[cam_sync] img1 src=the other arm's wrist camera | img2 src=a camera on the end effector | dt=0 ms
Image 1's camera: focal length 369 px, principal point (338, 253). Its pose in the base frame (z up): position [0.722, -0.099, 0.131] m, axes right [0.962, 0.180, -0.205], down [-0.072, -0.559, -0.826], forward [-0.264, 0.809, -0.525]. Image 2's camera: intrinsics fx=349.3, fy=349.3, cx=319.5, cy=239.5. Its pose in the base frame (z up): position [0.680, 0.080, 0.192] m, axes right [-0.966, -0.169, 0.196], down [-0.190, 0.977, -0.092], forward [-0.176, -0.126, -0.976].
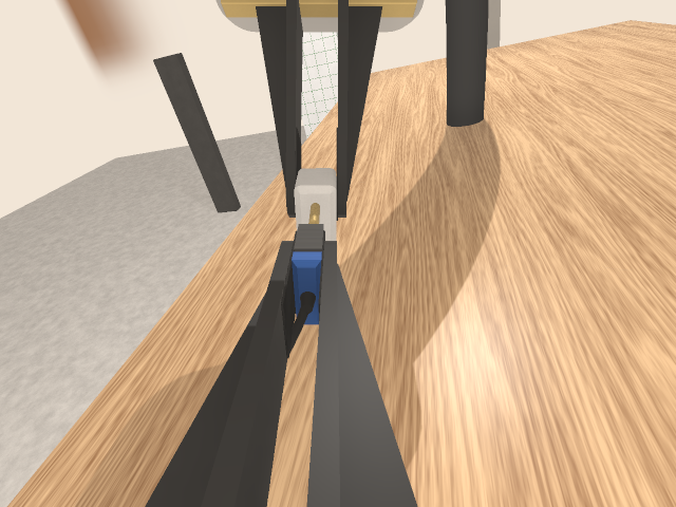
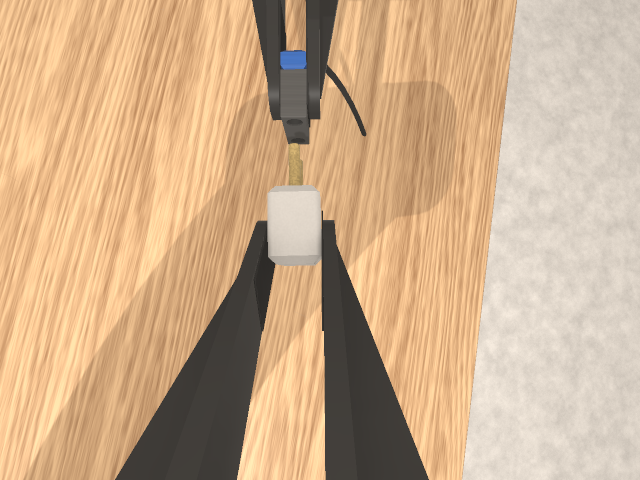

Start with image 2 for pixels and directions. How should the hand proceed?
It's lined up and straight, so guide it straight in.
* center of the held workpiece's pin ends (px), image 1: (314, 244)
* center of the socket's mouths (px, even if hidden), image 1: (312, 254)
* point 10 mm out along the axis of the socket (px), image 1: (314, 242)
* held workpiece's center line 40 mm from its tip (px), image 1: (317, 204)
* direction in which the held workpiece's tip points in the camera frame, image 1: [0.01, 0.54, -0.84]
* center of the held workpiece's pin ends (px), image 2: (296, 152)
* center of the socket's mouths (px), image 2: (296, 132)
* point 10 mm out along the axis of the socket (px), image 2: (296, 155)
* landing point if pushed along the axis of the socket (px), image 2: (295, 132)
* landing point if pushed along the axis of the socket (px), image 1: (313, 255)

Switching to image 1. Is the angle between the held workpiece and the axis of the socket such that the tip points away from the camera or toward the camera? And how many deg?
0 degrees
